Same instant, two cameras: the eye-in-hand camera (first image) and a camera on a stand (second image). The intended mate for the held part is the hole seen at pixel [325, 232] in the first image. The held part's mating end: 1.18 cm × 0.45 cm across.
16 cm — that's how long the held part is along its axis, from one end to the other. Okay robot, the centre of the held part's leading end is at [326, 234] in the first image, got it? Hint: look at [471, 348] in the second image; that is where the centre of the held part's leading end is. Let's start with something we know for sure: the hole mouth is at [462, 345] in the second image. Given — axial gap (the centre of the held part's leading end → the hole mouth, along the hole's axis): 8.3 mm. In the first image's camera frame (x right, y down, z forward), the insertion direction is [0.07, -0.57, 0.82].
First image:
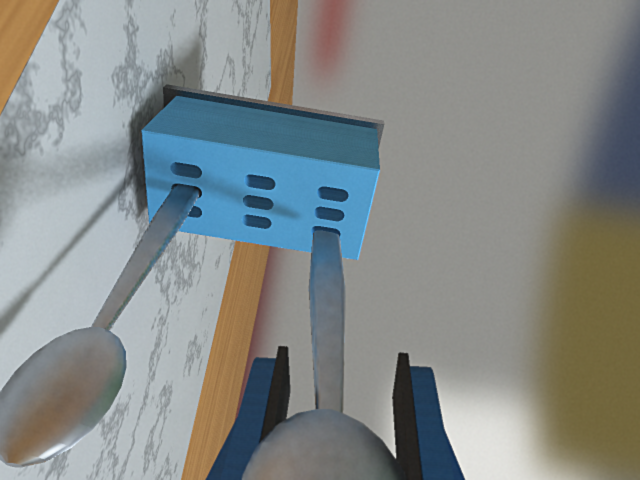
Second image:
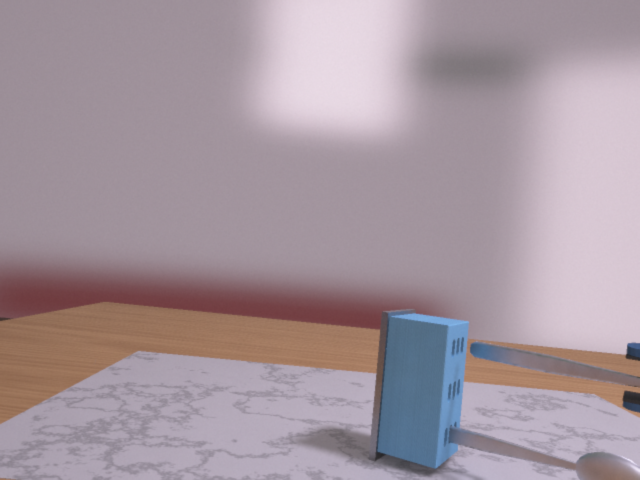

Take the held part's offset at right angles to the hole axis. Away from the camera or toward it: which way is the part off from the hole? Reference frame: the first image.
toward
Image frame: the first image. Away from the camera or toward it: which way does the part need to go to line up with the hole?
away
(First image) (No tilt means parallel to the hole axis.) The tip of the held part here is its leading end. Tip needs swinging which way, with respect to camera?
Toward the camera.
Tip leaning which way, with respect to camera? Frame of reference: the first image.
Away from the camera.
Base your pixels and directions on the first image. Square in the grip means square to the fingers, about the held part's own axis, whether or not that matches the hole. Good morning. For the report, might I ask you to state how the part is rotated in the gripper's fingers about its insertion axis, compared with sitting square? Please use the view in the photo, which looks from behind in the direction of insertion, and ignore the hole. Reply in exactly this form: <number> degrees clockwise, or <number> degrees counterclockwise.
9 degrees clockwise
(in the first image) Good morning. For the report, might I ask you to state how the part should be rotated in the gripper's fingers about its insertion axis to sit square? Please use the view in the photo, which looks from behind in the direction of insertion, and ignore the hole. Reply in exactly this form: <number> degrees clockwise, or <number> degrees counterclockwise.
9 degrees counterclockwise
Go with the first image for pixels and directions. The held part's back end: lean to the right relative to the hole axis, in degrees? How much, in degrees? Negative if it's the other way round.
+2
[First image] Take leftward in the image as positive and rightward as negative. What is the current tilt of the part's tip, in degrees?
2°
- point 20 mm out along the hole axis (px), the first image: [322, 259]
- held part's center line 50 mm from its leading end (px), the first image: [327, 278]
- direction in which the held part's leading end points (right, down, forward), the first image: [0.01, -0.30, 0.95]
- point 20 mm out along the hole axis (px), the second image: [489, 350]
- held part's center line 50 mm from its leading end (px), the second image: [536, 361]
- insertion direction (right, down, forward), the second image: [-0.85, -0.07, 0.53]
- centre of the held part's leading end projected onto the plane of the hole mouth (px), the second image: [460, 346]
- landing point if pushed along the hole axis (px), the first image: [327, 224]
